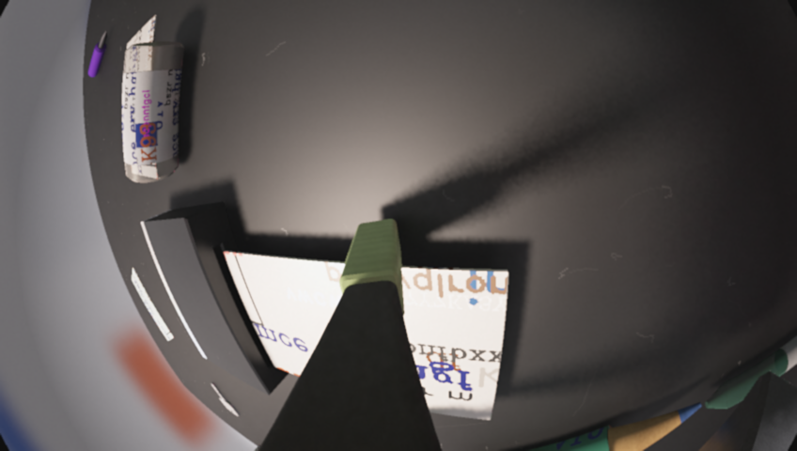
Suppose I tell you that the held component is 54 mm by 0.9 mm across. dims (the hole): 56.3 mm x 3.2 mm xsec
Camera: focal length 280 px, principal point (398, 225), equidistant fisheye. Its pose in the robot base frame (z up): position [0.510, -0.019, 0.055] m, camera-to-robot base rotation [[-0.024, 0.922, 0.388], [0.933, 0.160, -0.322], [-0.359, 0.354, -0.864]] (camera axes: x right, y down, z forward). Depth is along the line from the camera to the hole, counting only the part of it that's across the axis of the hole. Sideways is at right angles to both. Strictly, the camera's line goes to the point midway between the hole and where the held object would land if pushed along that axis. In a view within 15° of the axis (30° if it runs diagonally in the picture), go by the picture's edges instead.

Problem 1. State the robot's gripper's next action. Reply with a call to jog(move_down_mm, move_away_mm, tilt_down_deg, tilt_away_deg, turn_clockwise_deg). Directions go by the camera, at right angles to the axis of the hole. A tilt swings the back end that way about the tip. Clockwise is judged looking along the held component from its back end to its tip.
jog(-0.2, -0.3, 0, -1, 0)
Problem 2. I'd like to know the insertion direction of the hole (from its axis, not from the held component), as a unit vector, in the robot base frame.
[0.18, -0.98, 0.00]
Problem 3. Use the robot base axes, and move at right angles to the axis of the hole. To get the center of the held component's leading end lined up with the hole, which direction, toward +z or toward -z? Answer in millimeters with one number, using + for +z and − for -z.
0.1
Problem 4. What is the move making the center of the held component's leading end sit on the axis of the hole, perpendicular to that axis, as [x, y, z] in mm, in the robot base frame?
[-0.3, -0.1, 0.1]
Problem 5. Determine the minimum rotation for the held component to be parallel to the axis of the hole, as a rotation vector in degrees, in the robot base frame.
[1, 0, 1]
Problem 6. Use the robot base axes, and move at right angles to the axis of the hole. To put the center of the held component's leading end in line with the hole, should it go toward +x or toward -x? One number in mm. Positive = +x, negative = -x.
-0.3
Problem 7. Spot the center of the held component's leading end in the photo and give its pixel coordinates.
(250, 316)
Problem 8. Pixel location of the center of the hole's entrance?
(245, 314)
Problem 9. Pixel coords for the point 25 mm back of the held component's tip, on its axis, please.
(298, 331)
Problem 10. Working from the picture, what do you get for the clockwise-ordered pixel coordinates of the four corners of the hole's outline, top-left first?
(214, 248), (221, 245), (274, 363), (269, 367)
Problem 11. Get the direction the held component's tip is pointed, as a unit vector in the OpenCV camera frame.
[-0.93, 0.00, 0.37]
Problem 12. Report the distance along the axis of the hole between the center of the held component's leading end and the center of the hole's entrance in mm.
3.2 mm
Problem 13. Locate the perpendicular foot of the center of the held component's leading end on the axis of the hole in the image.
(250, 315)
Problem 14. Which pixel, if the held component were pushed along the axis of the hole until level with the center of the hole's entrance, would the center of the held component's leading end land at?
(245, 314)
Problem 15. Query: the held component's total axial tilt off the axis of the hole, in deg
1.4
